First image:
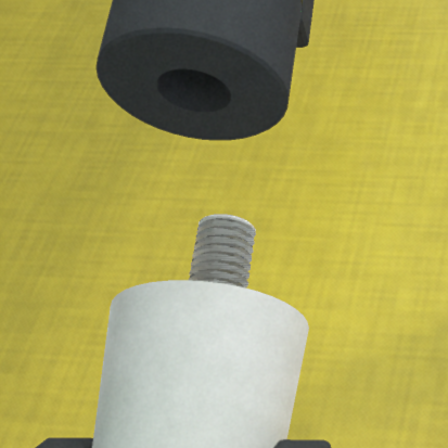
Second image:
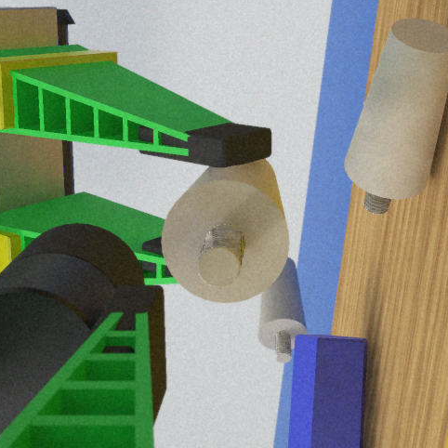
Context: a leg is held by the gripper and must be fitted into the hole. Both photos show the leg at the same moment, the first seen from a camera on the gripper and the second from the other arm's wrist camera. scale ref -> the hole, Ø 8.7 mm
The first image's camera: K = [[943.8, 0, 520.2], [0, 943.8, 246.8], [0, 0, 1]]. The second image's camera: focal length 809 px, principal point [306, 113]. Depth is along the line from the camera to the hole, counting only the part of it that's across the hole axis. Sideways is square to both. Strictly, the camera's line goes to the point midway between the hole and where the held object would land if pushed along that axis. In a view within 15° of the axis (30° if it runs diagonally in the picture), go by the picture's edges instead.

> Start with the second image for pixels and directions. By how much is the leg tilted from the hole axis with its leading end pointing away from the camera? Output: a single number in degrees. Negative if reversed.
0

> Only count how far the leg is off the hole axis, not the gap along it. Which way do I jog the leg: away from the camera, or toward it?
away

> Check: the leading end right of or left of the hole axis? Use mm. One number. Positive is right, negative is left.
20.3

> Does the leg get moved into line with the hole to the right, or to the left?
left
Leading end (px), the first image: [227, 226]
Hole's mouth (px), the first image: [194, 91]
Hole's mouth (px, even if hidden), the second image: [80, 284]
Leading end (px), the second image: [218, 267]
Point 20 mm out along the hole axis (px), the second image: [107, 247]
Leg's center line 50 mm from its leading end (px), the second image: [238, 195]
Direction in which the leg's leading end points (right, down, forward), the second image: [0.01, 0.16, -0.99]
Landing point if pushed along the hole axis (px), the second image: [215, 279]
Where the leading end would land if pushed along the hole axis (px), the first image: [233, 189]

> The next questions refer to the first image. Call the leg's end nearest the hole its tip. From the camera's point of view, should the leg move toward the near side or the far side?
Toward the near side.

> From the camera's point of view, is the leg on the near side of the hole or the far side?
The far side.
